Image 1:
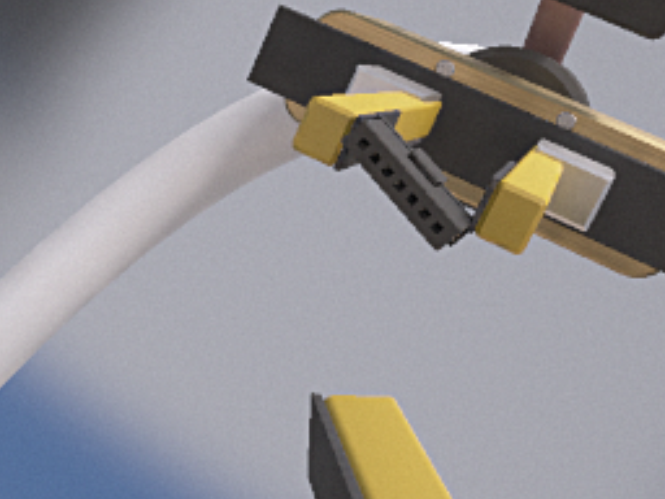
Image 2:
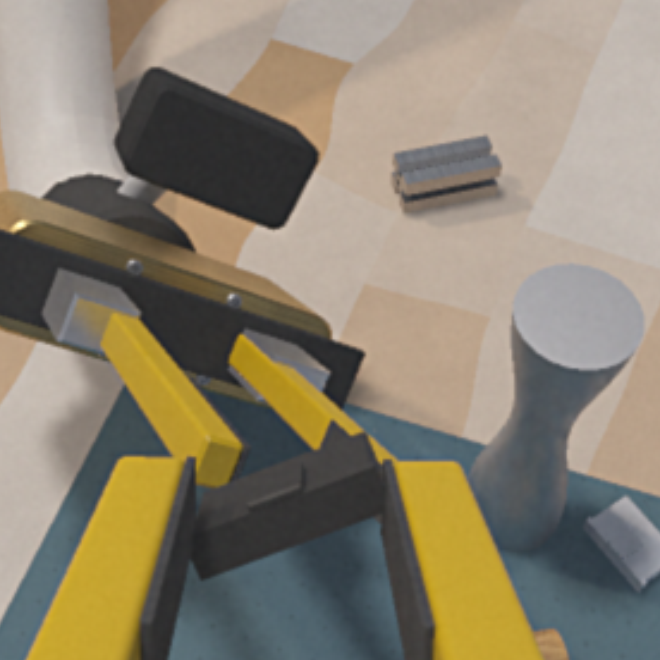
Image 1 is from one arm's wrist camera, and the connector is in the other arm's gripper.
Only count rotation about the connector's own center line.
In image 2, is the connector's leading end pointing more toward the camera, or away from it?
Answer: away
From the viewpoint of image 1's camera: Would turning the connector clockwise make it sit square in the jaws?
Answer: no
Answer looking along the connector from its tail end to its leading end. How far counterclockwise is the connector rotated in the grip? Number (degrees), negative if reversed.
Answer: 23
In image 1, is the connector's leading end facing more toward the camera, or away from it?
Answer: toward
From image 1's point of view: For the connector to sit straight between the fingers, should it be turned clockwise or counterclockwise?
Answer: counterclockwise
